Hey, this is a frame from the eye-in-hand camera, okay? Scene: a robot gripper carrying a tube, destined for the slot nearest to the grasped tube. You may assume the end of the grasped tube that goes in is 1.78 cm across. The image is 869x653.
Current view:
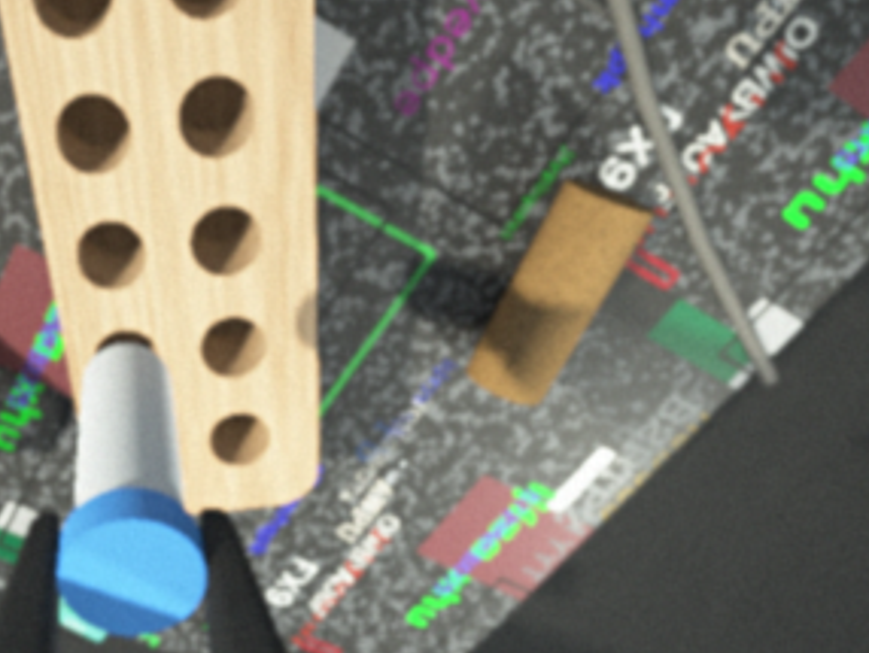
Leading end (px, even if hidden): (127, 383)
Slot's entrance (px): (111, 256)
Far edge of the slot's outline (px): (109, 290)
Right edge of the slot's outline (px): (146, 258)
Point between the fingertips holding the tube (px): (130, 520)
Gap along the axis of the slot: 62.3 mm
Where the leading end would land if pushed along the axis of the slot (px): (131, 272)
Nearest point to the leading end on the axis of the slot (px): (101, 364)
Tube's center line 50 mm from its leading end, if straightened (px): (122, 528)

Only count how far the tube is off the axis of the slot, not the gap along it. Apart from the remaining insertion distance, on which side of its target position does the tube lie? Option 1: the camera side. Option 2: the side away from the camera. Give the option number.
2

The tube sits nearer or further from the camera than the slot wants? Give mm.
Further, 3.8 mm.

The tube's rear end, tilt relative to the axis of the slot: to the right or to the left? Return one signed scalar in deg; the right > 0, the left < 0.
1

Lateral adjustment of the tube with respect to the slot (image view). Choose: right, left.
Left
